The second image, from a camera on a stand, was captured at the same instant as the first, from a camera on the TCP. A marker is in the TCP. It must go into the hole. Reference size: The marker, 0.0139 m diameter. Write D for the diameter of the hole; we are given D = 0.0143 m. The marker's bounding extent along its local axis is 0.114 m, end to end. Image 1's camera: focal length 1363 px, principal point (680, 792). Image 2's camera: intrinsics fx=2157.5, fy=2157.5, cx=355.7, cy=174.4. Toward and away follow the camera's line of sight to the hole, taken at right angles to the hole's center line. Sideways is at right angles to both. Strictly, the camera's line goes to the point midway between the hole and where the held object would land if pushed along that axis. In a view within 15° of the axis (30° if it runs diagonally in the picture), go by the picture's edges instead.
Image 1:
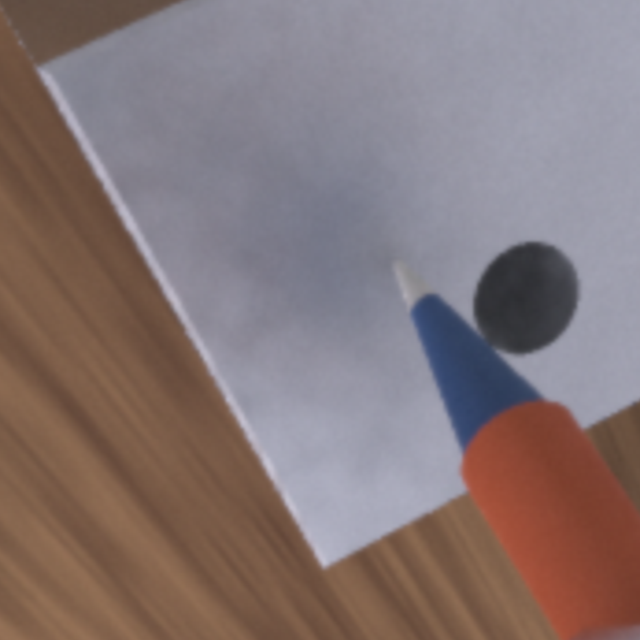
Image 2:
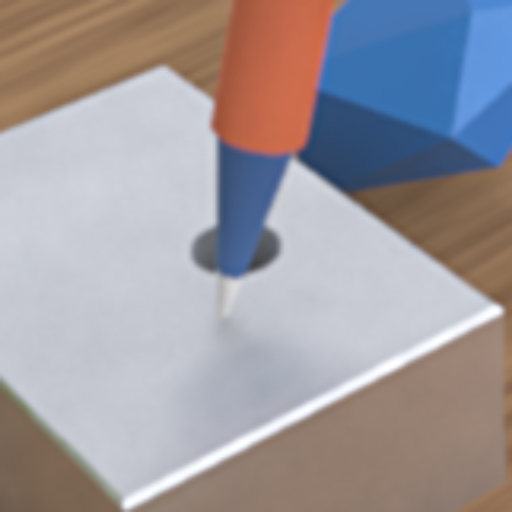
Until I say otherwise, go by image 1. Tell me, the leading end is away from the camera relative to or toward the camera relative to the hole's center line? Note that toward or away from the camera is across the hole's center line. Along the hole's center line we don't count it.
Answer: toward

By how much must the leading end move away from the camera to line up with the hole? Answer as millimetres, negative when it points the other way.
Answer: +15

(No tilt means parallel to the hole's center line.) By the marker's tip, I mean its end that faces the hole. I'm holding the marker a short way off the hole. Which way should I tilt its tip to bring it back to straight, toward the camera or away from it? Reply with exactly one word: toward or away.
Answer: away

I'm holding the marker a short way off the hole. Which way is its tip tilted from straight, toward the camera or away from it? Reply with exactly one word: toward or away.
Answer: toward
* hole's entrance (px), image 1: (527, 299)
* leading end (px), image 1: (399, 265)
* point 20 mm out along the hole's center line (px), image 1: (598, 373)
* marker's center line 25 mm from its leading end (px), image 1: (495, 414)
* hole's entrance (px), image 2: (236, 248)
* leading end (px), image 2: (222, 316)
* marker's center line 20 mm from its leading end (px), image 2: (245, 197)
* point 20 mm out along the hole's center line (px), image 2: (225, 140)
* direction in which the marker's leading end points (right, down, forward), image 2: [-0.19, 0.89, 0.42]
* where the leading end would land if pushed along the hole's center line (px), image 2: (222, 318)
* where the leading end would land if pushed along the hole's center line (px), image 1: (398, 264)
